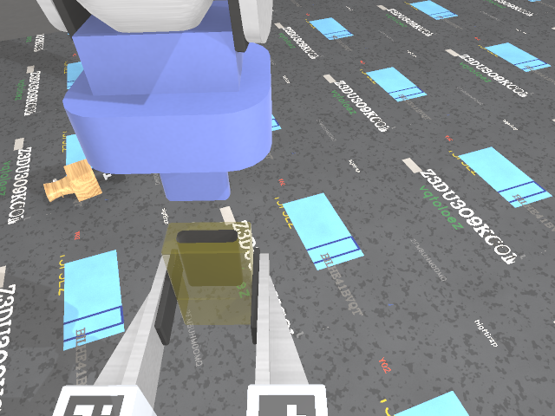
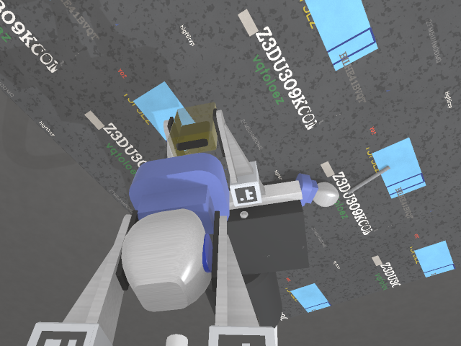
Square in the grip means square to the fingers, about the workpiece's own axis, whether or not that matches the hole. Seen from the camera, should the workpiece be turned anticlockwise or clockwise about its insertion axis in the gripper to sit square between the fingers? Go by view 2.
Clockwise

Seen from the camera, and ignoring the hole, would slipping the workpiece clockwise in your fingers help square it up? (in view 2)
Yes
